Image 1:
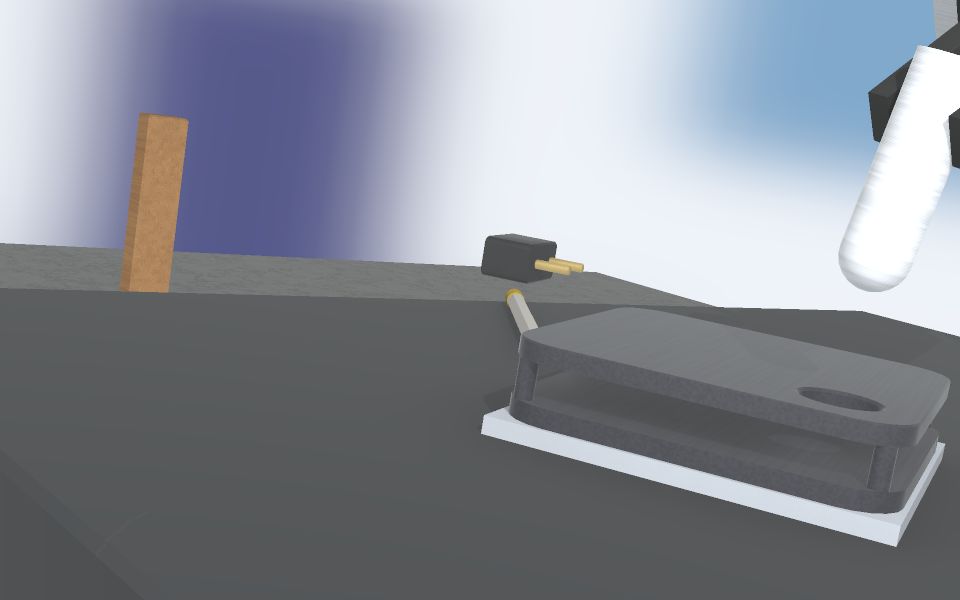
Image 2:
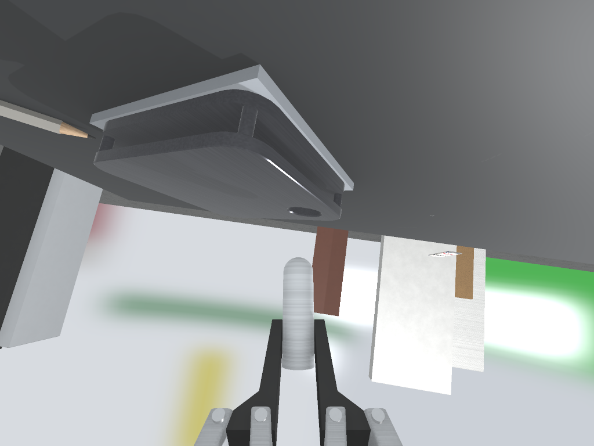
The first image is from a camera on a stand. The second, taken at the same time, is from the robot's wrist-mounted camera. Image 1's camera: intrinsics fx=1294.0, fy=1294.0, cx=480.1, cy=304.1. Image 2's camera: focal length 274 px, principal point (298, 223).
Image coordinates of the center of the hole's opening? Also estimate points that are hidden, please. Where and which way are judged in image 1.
(840, 398)
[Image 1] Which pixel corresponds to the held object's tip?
(862, 289)
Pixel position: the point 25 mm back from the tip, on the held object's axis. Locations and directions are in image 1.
(903, 185)
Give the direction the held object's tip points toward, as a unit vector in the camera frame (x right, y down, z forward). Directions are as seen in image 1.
[-0.31, 0.93, 0.21]
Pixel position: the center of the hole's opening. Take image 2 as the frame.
(304, 212)
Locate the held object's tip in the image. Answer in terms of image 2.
(298, 257)
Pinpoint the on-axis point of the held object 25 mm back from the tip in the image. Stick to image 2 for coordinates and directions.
(298, 304)
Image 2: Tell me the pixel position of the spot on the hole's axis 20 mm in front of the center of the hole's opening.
(299, 246)
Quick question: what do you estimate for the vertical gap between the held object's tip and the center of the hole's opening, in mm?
26.1
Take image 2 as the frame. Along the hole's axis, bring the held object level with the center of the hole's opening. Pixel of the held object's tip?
(304, 212)
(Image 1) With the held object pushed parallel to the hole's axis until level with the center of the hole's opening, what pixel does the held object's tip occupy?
(839, 399)
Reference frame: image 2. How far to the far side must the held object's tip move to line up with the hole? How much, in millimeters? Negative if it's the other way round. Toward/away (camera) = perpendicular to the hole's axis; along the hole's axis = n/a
-0.5
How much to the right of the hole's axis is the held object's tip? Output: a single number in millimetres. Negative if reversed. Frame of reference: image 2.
0.3
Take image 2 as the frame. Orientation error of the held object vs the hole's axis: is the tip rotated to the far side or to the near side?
Far side
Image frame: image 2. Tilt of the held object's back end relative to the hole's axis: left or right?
Right
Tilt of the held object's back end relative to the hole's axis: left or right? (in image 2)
Right
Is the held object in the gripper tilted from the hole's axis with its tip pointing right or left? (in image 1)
Left
